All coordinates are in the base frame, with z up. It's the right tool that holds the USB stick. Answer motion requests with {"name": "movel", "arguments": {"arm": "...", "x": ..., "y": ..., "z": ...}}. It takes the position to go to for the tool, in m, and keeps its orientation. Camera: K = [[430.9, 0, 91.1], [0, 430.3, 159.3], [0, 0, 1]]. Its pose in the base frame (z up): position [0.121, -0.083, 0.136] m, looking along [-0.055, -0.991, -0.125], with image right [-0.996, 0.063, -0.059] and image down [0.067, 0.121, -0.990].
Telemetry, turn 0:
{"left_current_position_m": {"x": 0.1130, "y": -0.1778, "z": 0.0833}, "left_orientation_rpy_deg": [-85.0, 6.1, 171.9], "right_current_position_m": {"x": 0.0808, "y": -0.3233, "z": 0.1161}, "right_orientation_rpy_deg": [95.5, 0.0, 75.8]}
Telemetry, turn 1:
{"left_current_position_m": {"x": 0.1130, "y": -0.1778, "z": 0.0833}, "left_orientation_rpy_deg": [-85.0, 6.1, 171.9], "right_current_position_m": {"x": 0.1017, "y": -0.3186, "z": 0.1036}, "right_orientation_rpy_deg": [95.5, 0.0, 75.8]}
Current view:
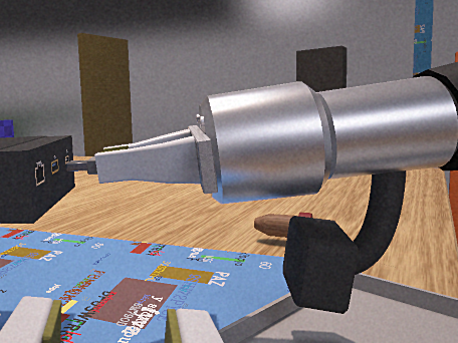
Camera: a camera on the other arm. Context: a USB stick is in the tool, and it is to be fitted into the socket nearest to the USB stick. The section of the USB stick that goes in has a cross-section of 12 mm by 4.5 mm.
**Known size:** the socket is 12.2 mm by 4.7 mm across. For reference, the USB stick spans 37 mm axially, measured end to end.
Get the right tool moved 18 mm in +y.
{"name": "movel", "arguments": {"arm": "right", "x": 0.1017, "y": -0.3006, "z": 0.1036}}
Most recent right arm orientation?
[95.5, 0.0, 75.8]
